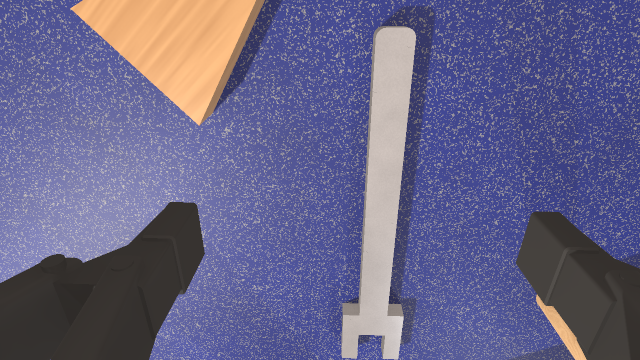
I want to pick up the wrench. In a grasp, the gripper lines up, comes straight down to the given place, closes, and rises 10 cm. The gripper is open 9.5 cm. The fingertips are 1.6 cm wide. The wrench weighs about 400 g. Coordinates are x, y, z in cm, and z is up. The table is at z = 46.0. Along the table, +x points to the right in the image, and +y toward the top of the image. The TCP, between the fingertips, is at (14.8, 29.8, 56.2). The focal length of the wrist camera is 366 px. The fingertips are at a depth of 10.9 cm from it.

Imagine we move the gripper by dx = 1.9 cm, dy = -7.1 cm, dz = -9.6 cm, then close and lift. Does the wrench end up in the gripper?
Yes

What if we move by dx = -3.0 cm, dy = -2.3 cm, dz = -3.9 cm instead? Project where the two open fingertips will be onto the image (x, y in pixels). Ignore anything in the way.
(170, 221) and (393, 227)

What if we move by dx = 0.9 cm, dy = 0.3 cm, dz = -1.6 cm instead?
(243, 195) and (530, 202)

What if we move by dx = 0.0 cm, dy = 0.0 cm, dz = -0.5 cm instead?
(206, 221) and (515, 229)

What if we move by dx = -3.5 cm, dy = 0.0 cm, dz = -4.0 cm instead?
(147, 171) and (385, 177)

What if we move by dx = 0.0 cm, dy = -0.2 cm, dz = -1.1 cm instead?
(212, 215) and (505, 223)

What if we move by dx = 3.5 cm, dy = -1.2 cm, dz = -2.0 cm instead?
(319, 227) and (587, 234)

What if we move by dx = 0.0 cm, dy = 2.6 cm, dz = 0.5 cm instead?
(181, 156) and (556, 164)

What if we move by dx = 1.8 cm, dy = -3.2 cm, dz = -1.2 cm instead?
(274, 286) and (536, 294)
